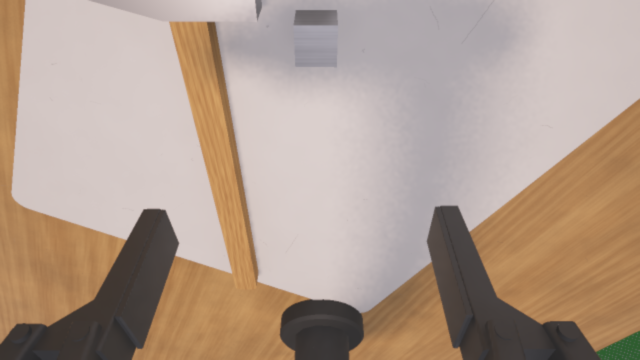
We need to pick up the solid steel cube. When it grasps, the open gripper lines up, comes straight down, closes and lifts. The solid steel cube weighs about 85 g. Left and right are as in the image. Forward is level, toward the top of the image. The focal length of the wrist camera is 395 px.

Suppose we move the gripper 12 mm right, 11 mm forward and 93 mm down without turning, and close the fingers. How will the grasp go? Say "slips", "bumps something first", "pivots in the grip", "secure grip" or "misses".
misses
